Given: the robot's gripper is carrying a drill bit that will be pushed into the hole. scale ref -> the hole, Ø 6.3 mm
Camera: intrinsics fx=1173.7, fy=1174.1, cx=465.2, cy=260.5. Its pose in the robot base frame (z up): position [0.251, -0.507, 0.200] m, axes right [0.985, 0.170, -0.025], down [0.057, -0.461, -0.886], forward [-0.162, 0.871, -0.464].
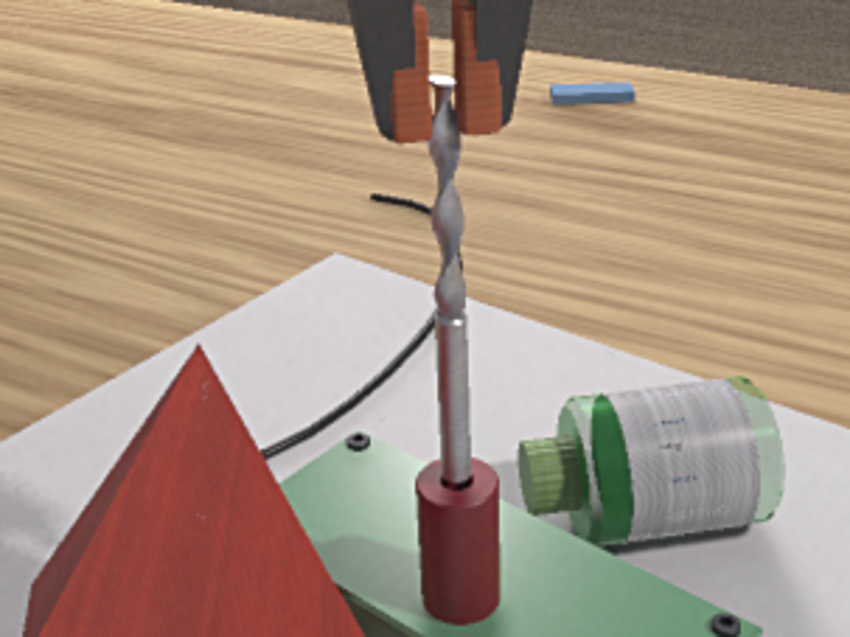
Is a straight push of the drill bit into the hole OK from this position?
Yes. It's lined up and straight, so guide it straight in.
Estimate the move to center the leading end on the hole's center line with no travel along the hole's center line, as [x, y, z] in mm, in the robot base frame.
[0.0, 0.2, 0.0]
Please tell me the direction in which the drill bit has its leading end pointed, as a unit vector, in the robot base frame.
[0.00, 0.00, -1.00]
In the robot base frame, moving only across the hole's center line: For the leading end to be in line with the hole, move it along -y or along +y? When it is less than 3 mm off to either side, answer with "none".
none
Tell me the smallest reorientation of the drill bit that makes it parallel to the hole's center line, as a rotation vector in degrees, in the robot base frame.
[0, 0, 0]
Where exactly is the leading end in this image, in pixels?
x=456, y=475
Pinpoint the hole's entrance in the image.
x=457, y=480
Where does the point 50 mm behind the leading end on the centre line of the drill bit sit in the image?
x=448, y=247
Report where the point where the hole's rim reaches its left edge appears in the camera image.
x=441, y=480
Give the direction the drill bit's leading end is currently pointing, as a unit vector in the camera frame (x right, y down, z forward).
[0.03, 0.89, 0.46]
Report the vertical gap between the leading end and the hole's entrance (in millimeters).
1.3 mm
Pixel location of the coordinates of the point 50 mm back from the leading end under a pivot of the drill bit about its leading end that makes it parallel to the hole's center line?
x=448, y=248
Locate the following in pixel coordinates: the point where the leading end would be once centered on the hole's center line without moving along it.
x=456, y=474
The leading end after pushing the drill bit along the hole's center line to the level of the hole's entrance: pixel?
x=456, y=480
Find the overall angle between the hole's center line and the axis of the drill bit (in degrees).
0°
